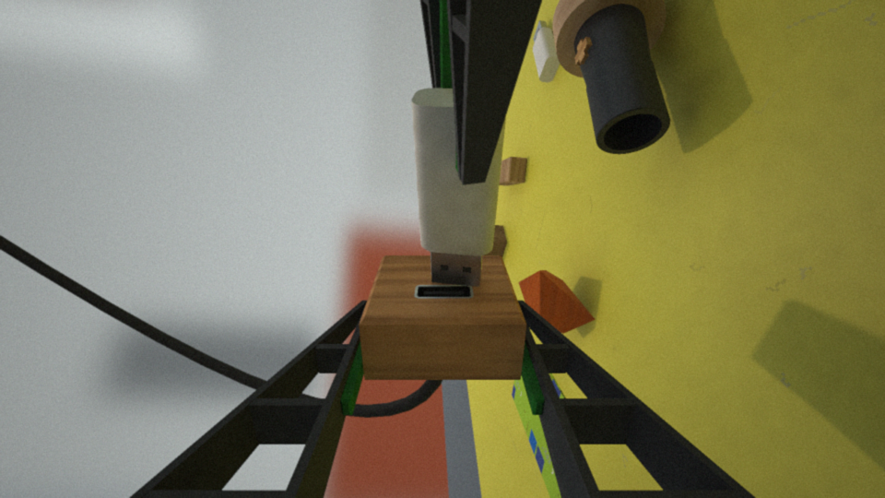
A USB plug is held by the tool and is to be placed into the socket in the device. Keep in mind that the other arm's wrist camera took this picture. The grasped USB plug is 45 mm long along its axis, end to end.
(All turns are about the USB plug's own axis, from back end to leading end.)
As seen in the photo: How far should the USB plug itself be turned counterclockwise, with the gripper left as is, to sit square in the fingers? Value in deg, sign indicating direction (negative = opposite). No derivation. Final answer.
20
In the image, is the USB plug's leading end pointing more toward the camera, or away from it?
away
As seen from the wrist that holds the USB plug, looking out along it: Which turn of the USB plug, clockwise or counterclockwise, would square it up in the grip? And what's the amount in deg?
20° counterclockwise
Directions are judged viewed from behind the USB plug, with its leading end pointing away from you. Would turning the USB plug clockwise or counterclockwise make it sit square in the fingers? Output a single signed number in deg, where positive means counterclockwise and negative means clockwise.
20
